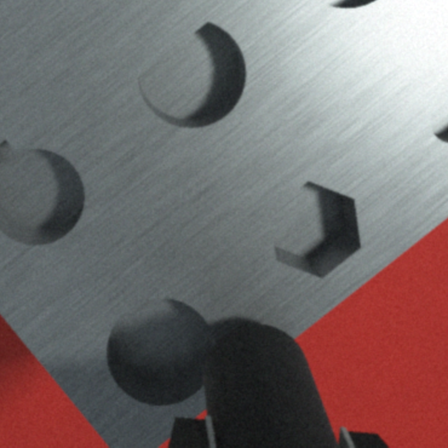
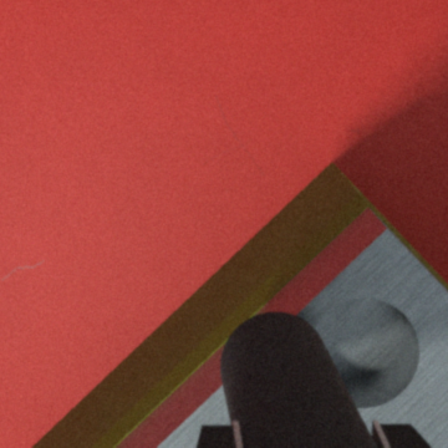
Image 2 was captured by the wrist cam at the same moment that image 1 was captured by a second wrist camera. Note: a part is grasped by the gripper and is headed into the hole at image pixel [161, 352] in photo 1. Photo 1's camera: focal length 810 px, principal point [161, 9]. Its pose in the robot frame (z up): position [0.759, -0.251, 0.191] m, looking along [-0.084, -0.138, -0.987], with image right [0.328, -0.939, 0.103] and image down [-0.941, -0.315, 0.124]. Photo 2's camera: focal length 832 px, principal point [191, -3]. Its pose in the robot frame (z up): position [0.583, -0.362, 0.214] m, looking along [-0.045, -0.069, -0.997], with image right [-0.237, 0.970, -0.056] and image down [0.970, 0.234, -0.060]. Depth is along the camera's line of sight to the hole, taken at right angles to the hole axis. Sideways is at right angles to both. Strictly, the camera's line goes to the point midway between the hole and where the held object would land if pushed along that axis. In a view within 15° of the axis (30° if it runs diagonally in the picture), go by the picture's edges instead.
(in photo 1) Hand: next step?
Tilt the part's tail end 2° right, pivoting on its tip. Shift the part 24 mm left and 7 mm toward the camera. Then push it straight in.
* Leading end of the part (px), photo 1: [256, 376]
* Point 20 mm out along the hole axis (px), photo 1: [163, 388]
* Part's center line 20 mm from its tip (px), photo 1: [265, 416]
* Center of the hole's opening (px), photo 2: [364, 353]
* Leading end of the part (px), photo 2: [274, 365]
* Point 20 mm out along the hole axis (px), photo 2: [383, 390]
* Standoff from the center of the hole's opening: 8 mm
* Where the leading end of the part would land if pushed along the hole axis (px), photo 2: [270, 351]
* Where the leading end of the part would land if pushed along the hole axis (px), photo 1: [252, 362]
